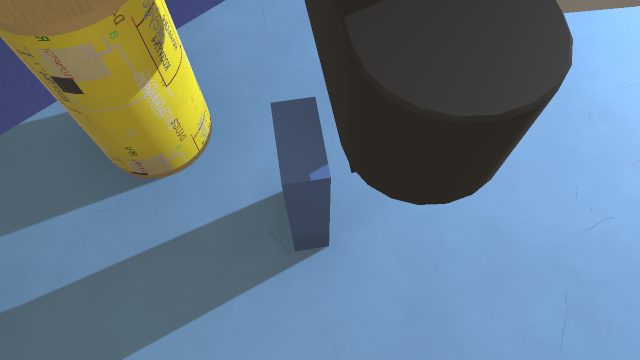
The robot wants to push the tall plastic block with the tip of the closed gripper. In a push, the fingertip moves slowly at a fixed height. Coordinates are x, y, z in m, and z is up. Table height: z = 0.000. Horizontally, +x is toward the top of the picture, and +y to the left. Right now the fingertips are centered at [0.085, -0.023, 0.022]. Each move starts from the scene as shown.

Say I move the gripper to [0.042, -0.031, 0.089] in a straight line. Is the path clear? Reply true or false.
true

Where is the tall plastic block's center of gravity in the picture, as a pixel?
[303, 184]

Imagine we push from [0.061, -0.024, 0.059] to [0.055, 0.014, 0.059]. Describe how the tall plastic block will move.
It starts to tip over.

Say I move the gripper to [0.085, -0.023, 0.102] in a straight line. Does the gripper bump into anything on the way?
No
